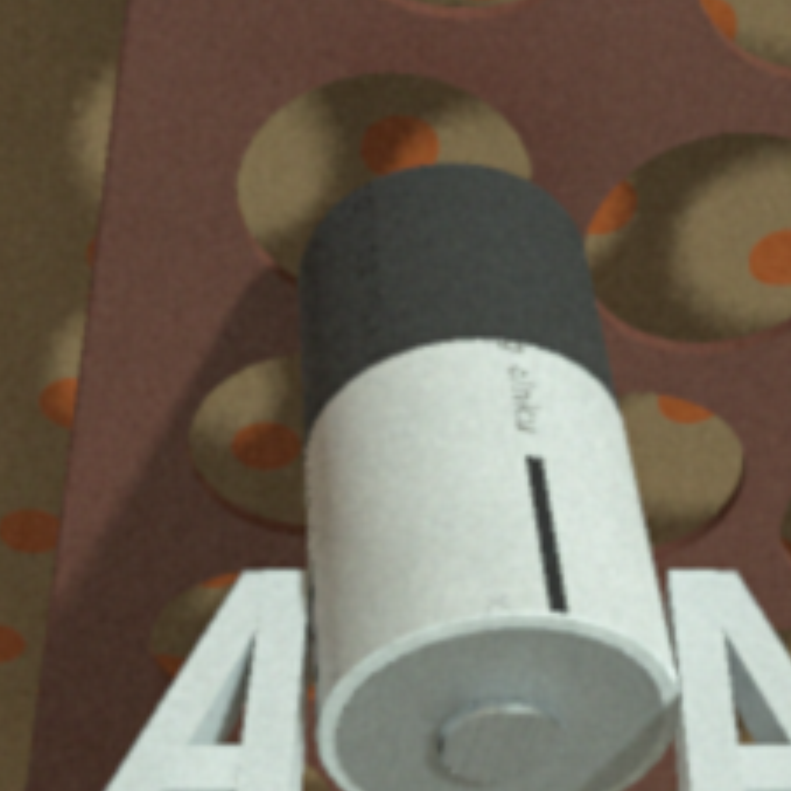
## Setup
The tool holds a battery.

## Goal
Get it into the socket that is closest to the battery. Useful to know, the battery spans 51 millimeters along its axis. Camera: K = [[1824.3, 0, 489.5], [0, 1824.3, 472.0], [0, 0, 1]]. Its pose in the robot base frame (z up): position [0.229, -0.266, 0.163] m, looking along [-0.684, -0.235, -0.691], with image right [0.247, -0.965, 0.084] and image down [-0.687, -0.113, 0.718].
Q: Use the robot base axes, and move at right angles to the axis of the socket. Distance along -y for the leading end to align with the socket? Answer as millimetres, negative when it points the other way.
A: -5.4
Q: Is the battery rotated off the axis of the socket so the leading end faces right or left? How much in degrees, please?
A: left, 1 degree
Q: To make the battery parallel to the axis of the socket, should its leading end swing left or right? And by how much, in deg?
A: right, 1 degree
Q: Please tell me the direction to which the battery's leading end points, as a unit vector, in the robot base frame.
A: [0.00, 0.02, -1.00]
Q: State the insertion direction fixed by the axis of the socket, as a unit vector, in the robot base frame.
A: [0.00, 0.00, -1.00]
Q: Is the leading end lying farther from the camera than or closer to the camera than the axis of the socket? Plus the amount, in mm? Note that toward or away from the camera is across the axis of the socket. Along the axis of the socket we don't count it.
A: farther, 3.6 mm
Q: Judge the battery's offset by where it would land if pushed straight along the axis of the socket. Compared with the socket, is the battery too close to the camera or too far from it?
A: Too far
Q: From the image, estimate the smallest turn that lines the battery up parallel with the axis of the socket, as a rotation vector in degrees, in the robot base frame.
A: [-1, 0, 0]
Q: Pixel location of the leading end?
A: (443, 277)
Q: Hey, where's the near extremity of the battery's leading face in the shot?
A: (434, 160)
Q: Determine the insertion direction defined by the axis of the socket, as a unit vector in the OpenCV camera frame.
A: [-0.08, -0.72, 0.69]
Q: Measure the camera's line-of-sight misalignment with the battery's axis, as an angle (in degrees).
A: 40 degrees
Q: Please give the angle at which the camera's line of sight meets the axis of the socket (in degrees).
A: 38 degrees
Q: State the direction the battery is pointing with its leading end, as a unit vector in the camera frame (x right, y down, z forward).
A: [-0.10, -0.72, 0.69]
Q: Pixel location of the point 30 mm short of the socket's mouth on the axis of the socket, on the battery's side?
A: (402, 429)
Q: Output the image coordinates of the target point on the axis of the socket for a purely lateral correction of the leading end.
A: (389, 250)
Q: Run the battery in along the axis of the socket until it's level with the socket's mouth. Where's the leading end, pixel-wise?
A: (437, 225)
